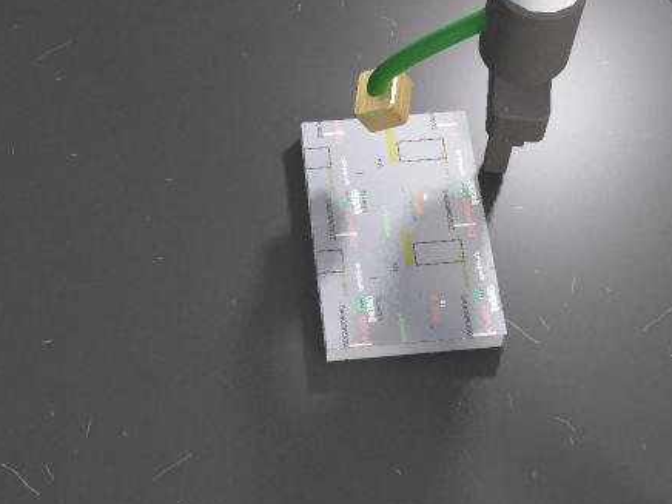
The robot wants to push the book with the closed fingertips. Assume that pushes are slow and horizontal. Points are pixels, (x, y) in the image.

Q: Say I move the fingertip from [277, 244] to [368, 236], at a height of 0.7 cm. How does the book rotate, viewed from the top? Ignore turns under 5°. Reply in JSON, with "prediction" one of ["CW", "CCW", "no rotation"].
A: {"prediction": "no rotation"}
